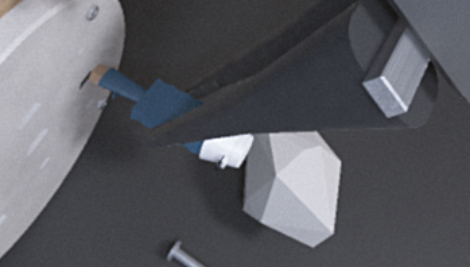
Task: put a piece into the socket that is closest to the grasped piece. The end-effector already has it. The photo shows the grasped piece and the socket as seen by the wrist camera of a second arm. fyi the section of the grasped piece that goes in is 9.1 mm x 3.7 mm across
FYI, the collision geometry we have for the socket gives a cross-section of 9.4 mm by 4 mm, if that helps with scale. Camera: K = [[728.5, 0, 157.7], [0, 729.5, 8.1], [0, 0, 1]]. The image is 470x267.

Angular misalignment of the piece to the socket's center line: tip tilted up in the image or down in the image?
Down
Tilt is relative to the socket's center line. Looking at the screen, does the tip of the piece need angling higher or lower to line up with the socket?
Higher
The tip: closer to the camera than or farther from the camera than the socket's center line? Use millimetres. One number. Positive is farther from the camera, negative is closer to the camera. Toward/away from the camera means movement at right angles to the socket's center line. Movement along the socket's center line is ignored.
3.5
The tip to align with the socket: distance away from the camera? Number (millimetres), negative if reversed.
-3.5
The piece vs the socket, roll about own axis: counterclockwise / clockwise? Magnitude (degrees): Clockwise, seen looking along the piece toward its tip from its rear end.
Unclear from this view: somewhere between 30.0 deg clockwise and 2.0 deg clockwise. I'd look again from closer, or from another side.
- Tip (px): [94, 70]
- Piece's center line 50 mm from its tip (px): [205, 130]
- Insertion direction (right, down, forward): [-0.84, -0.46, 0.28]
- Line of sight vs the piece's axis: 70.1 deg
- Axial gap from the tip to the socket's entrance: 0.2 mm
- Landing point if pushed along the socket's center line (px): [94, 70]
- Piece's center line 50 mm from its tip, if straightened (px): [203, 135]
